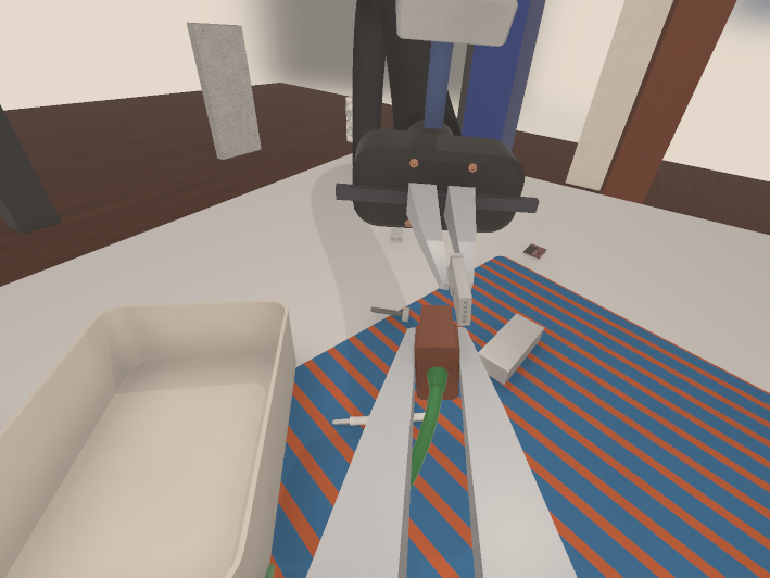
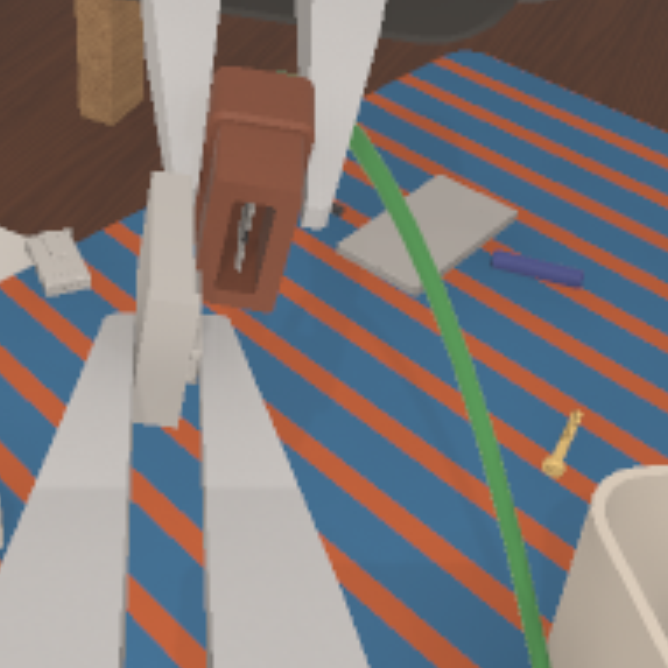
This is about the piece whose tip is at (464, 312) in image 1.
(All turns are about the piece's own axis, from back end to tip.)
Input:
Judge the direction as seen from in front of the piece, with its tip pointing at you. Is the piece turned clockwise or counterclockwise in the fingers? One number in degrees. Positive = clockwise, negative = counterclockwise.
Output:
-7.7
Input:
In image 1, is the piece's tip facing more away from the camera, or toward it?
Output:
Toward
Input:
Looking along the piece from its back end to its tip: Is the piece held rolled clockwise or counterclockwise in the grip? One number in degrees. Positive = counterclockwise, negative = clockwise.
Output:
-7.7
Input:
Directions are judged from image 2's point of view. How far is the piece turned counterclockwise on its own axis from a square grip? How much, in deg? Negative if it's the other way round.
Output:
-7.7
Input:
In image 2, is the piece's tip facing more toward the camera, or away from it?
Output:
Away
